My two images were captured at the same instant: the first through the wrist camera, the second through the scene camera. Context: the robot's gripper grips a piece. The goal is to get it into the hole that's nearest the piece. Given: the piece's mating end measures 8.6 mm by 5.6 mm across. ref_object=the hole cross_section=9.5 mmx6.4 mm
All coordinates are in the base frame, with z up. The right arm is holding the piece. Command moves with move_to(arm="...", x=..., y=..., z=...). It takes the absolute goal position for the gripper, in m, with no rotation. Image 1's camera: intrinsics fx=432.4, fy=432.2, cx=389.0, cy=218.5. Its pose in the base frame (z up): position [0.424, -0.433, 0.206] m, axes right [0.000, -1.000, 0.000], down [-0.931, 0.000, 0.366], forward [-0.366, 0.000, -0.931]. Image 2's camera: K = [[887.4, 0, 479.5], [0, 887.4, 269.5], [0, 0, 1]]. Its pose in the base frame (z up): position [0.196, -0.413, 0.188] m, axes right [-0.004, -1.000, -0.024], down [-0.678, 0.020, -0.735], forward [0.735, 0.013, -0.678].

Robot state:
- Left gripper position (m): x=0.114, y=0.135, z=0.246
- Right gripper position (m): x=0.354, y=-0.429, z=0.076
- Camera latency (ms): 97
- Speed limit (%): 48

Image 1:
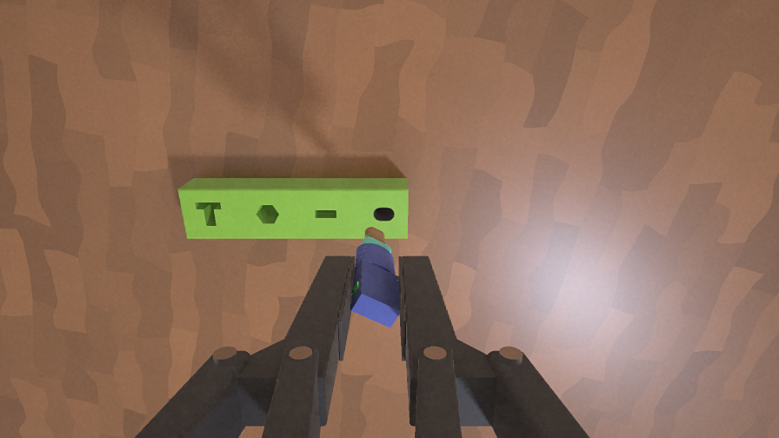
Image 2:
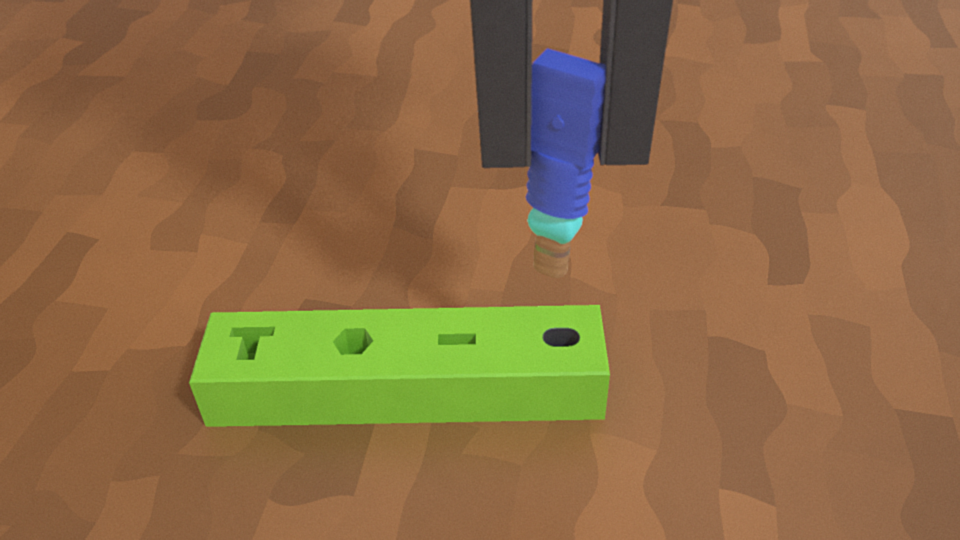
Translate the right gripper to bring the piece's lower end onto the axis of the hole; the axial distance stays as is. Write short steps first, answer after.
Now at x=0.354, y=-0.429, z=0.076
Move by x=0.000, y=-0.004, z=0.000
x: 0.354 + 0.000 = 0.354
y: -0.429 - 0.004 = -0.433
z: 0.076 + 0.000 = 0.076
Final answer: move_to(arm="right", x=0.354, y=-0.433, z=0.076)
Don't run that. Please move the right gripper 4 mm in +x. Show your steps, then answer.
Now at x=0.354, y=-0.429, z=0.076
Move by x=0.004, y=0.000, z=0.000
x: 0.354 + 0.004 = 0.358
y: -0.429 + 0.000 = -0.429
z: 0.076 + 0.000 = 0.076
Final answer: move_to(arm="right", x=0.358, y=-0.429, z=0.076)
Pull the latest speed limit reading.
48%
